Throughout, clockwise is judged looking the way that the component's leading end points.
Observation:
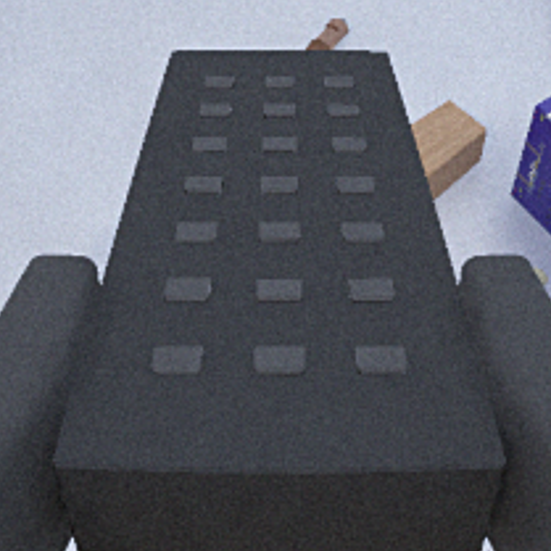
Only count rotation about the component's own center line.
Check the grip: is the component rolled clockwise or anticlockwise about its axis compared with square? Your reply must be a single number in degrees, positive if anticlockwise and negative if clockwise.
-0.1

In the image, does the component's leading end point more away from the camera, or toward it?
Away
